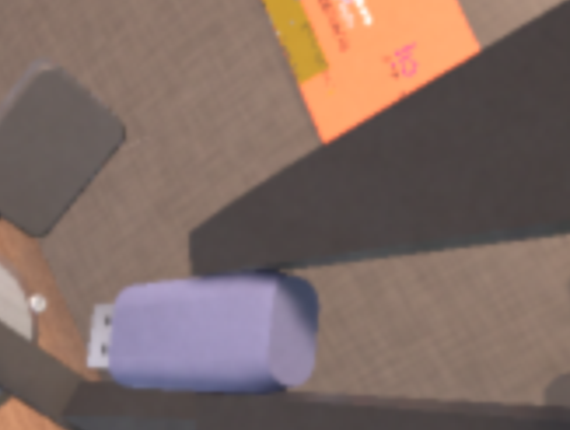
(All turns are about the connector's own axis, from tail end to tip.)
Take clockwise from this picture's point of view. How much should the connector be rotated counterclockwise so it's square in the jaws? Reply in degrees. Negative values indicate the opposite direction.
10
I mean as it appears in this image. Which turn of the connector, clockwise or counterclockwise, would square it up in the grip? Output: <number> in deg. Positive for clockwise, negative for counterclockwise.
-10
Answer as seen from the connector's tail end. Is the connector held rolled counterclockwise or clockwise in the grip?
Clockwise
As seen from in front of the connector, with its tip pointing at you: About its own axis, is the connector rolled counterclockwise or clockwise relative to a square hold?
Counterclockwise
